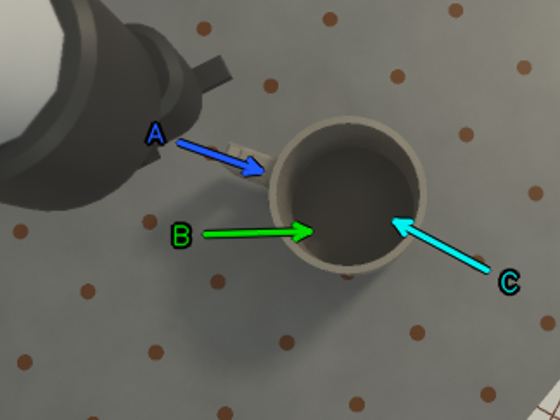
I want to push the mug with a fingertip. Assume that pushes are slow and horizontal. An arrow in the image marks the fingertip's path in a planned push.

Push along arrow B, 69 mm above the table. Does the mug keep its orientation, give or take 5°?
No.
